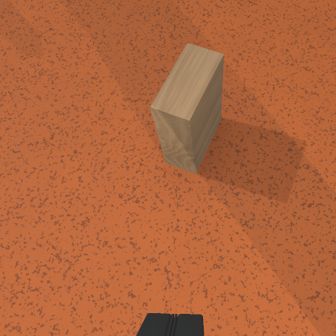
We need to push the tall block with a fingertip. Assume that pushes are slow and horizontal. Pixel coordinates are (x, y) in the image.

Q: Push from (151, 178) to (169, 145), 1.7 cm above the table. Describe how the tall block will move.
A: It slides, and turns clockwise by about 10° (seen from above).
